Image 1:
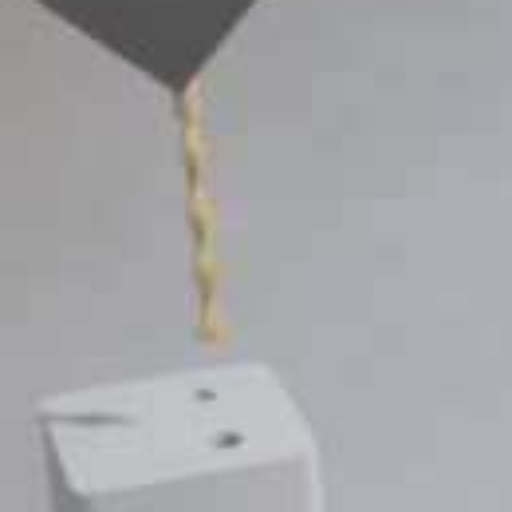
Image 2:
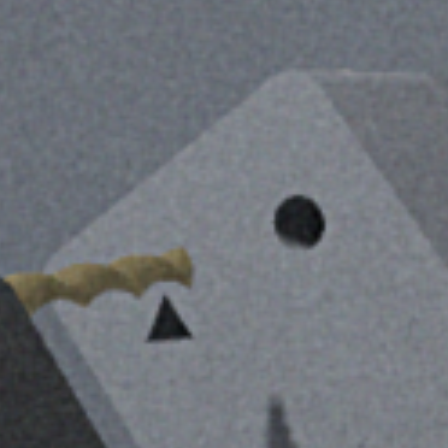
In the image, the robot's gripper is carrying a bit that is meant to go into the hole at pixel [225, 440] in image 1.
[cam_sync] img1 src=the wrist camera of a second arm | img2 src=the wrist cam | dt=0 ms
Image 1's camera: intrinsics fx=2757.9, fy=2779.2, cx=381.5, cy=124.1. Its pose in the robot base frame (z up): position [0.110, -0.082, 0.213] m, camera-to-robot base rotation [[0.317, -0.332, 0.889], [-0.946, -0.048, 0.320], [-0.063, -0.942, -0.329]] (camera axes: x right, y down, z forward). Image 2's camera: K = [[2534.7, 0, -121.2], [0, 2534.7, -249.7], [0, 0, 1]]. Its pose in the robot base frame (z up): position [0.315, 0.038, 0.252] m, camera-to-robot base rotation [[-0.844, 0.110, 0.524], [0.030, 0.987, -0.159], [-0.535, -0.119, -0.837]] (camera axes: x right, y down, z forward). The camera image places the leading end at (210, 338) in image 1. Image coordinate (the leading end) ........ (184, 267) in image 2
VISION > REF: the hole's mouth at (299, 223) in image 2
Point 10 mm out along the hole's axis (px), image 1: (219, 366)
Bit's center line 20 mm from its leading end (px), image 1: (194, 185)
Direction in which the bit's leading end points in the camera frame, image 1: [0.08, 0.95, 0.29]
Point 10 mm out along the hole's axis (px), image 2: (246, 228)
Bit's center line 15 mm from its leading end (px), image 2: (85, 285)
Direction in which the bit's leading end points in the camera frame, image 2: [0.56, 0.09, 0.82]
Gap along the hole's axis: 0.0115 m
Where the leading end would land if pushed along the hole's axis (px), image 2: (248, 260)
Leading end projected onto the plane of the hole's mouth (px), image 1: (218, 423)

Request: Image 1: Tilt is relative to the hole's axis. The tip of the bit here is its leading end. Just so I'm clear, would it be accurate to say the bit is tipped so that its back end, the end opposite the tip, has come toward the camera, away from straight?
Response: No

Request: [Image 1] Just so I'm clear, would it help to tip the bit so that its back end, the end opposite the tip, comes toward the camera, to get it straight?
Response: Yes

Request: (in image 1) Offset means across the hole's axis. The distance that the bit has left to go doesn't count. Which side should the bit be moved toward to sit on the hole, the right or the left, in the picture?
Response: right

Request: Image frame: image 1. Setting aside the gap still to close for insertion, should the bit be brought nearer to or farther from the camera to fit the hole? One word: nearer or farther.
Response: nearer

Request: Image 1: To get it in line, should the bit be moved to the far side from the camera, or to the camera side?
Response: To the camera side, 5.2 mm.

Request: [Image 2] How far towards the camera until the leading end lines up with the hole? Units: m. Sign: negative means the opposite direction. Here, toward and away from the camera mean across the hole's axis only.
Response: 0.0047
